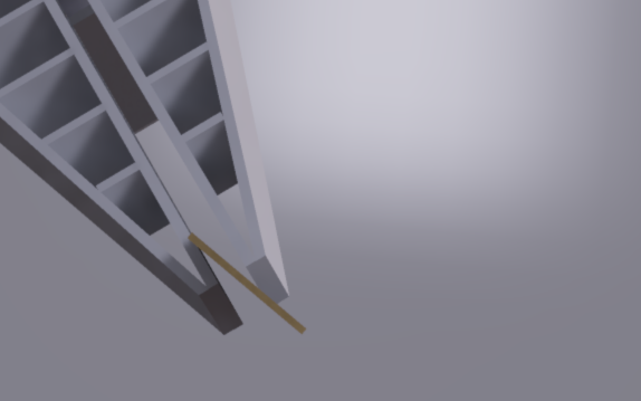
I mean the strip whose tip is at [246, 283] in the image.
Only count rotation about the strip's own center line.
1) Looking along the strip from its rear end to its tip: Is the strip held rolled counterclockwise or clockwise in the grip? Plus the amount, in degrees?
Clockwise, 19°
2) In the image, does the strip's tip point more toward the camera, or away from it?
Toward
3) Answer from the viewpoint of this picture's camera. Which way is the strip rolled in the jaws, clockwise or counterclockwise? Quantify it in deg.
Counterclockwise, 19°
